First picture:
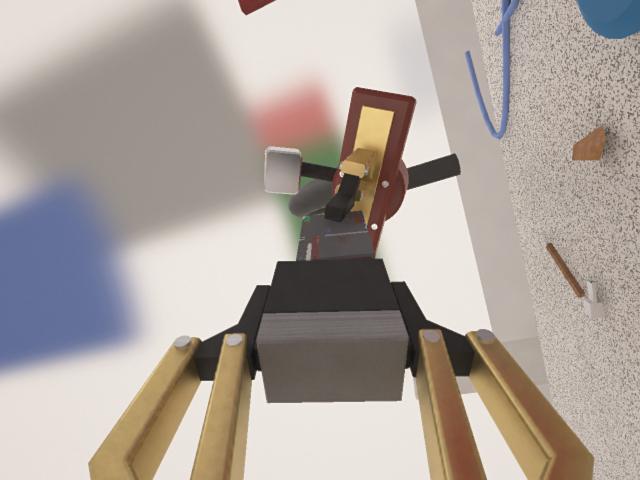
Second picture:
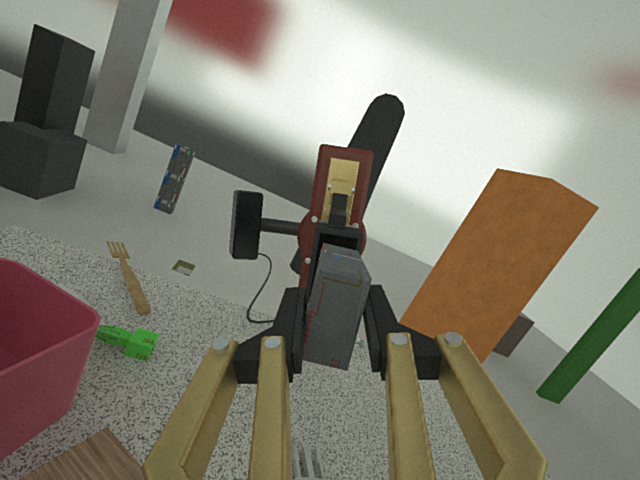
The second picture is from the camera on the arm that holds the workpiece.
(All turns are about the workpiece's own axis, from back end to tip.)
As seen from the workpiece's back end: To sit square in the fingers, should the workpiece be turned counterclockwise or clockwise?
Counterclockwise
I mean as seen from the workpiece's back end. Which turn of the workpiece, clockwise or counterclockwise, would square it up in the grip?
Counterclockwise
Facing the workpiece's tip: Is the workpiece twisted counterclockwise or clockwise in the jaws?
Counterclockwise
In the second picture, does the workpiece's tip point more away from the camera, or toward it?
Away
